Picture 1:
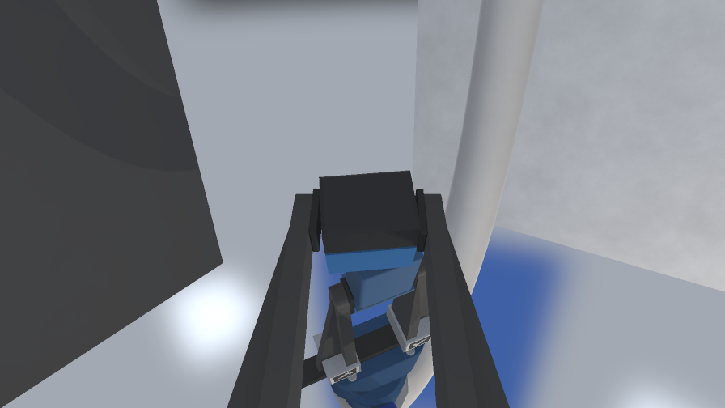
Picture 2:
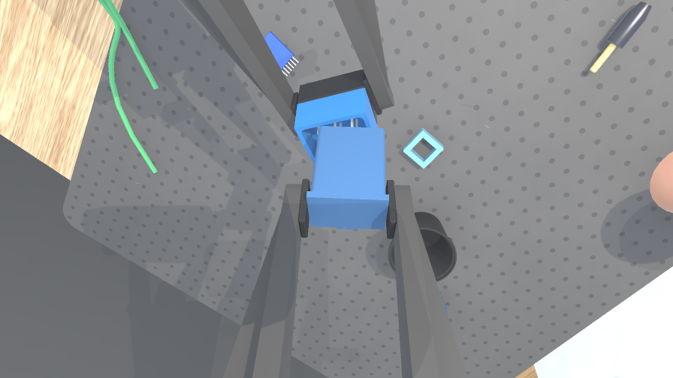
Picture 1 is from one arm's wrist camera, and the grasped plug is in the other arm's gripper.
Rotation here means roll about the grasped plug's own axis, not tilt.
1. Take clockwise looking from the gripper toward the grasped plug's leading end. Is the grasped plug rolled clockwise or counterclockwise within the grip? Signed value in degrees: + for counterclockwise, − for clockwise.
0.0
